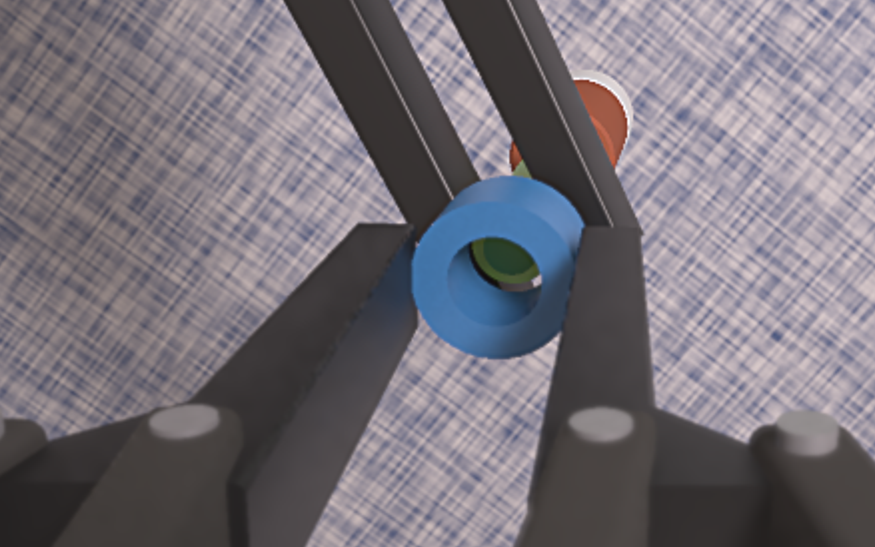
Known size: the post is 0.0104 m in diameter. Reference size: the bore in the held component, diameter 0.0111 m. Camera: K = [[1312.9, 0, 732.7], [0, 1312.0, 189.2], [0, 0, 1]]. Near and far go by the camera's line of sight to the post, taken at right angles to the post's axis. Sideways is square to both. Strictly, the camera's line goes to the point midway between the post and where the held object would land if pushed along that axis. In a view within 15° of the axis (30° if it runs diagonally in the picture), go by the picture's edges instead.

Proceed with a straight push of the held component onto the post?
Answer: Yes. It's lined up and straight, so push it straight on.

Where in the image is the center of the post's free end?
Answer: (510, 249)

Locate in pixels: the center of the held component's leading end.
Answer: (512, 250)

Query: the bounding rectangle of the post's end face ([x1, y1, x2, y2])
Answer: [483, 222, 538, 275]

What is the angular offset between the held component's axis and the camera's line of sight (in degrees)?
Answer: 20

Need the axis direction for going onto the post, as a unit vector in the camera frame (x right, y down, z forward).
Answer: [0.01, -0.26, 0.97]

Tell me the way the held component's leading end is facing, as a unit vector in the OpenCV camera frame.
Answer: [0.01, -0.26, 0.97]

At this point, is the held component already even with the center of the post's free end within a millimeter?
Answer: yes

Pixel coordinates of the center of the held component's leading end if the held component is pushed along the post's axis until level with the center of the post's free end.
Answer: (513, 249)

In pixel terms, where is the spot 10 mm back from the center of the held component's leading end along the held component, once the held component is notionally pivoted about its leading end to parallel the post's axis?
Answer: (498, 275)
